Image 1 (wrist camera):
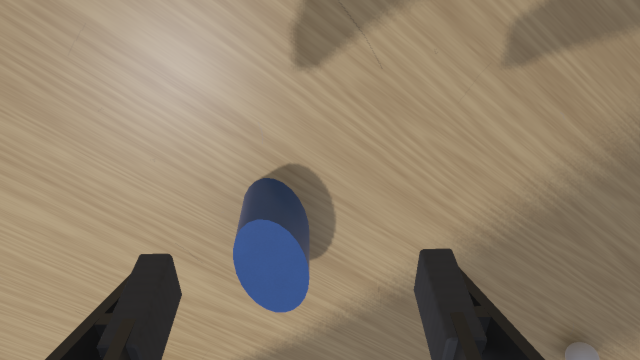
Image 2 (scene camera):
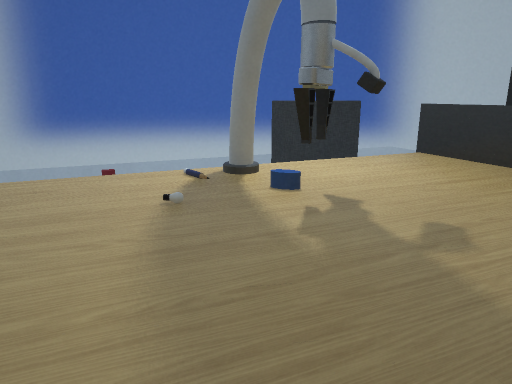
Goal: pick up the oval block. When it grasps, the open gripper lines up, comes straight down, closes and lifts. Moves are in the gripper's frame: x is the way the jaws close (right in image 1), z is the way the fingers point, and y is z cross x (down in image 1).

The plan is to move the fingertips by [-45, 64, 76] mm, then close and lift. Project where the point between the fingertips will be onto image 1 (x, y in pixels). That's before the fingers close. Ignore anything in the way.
[217, 255]

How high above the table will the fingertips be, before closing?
24 mm

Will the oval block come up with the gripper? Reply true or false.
false
